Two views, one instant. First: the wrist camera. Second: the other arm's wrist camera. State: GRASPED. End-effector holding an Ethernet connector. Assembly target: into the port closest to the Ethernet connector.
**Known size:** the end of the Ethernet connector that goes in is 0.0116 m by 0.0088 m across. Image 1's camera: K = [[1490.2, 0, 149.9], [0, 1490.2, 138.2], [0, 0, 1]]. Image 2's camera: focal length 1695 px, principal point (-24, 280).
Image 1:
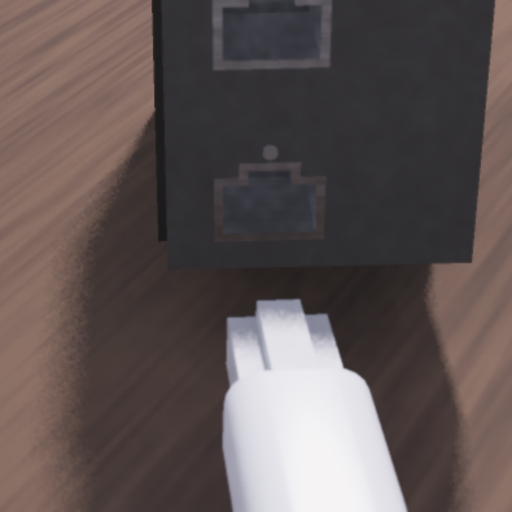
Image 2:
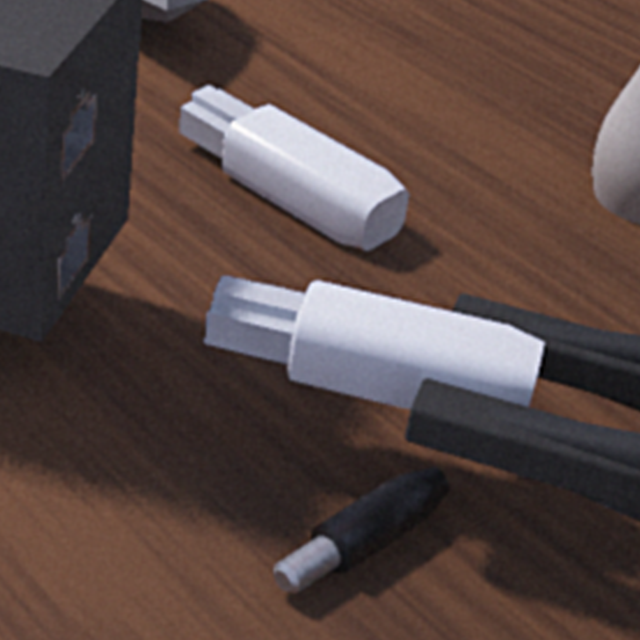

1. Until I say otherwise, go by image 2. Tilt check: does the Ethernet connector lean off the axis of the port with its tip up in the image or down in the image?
Down
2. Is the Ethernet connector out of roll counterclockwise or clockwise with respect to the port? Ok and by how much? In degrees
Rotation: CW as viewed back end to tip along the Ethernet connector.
Clockwise, 1 deg
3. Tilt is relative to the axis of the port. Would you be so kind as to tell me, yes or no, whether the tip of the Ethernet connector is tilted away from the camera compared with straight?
No
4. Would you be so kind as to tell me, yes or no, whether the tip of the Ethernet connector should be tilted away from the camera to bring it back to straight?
Yes
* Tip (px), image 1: (276, 338)
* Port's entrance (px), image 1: (269, 209)
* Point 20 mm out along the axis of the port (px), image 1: (281, 293)
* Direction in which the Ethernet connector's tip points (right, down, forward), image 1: [-0.06, -0.47, 0.88]
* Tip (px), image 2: (214, 308)
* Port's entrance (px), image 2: (73, 258)
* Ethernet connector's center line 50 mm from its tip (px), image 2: (509, 379)
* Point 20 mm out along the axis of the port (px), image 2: (179, 287)
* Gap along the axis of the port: 27.0 mm
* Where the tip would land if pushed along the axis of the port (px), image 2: (71, 268)
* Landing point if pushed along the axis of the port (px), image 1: (261, 219)
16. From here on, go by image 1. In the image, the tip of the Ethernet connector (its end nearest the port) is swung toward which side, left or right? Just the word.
left
